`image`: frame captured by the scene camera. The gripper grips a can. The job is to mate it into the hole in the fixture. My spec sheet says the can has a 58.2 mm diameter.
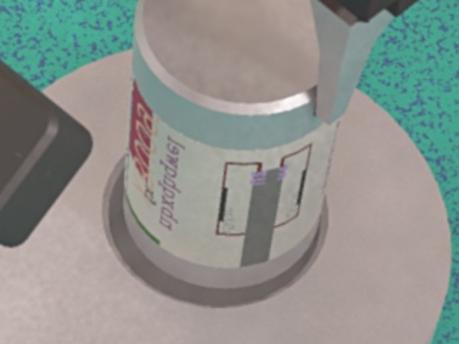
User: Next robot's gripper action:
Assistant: It's lined up and straight, so push it straight in.
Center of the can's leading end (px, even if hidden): (220, 208)
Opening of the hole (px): (215, 211)
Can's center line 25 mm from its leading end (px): (227, 159)
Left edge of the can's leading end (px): (130, 197)
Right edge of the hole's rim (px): (321, 223)
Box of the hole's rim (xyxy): [109, 125, 321, 301]
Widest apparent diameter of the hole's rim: 214 px
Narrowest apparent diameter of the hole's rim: 177 px
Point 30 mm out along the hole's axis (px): (222, 152)
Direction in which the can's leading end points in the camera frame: [0.00, 0.46, 0.89]
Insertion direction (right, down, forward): [0.00, 0.46, 0.89]
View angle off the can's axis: 34°
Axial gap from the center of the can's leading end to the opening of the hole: 0.0033 m
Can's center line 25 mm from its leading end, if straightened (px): (227, 159)
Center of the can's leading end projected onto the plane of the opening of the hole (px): (220, 214)
